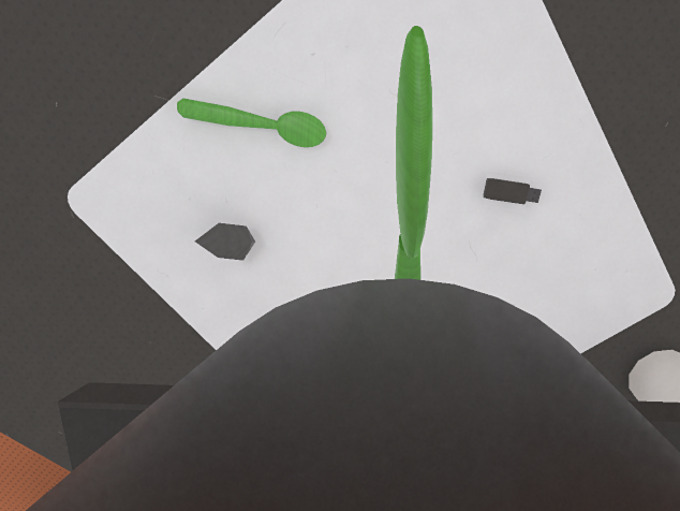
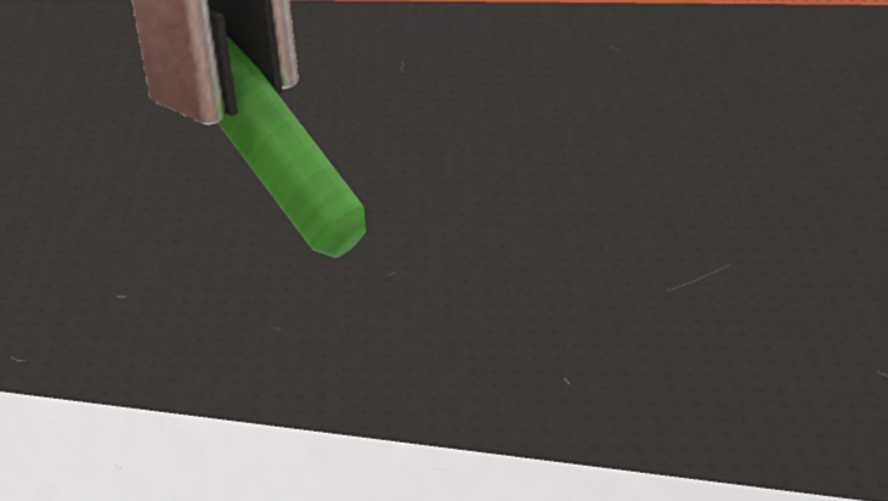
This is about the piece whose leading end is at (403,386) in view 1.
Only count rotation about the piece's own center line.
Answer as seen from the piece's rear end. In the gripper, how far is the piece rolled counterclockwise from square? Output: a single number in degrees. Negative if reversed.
+5
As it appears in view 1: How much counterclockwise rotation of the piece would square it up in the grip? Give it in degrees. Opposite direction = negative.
-5
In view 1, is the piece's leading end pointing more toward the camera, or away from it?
away
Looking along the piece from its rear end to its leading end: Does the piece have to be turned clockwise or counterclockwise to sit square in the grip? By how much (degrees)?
clockwise, 5°
